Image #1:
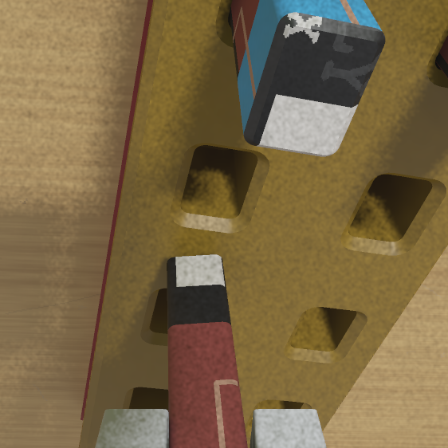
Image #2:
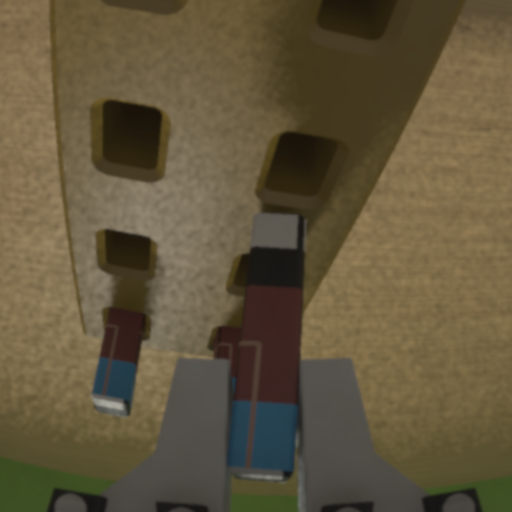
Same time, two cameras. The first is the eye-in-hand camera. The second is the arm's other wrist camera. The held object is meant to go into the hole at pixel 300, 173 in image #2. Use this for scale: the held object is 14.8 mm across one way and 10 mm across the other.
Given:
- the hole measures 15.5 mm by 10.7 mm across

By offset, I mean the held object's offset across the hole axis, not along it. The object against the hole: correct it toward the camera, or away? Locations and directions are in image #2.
toward the camera
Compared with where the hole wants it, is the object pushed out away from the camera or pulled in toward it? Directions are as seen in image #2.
Pushed out
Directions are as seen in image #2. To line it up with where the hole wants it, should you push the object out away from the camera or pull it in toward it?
Pull in
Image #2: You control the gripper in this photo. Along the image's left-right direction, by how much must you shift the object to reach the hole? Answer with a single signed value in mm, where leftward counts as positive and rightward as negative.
-4 mm
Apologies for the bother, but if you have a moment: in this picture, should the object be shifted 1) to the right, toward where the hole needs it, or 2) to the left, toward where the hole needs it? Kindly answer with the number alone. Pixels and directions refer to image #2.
1
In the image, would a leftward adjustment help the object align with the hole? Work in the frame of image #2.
No
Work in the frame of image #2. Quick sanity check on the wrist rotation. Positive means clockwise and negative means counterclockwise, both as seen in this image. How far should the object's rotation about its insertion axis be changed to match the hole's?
12°
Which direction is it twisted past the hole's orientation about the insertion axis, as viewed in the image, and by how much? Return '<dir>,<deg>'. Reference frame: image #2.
counterclockwise,12
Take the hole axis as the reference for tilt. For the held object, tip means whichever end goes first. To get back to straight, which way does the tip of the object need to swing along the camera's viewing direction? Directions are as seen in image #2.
Away from the camera
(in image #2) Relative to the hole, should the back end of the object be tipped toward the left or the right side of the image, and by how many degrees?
Toward the right side, 3 degrees
